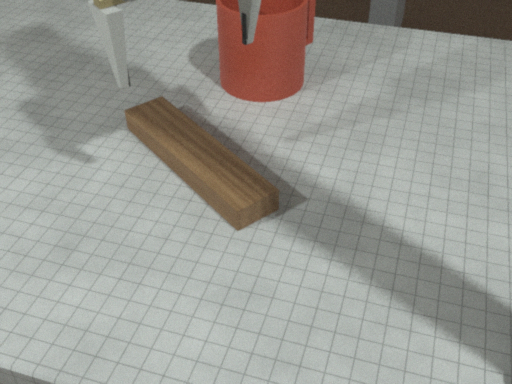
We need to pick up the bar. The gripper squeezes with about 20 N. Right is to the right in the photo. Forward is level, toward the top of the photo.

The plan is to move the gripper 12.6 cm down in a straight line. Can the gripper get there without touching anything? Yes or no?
No
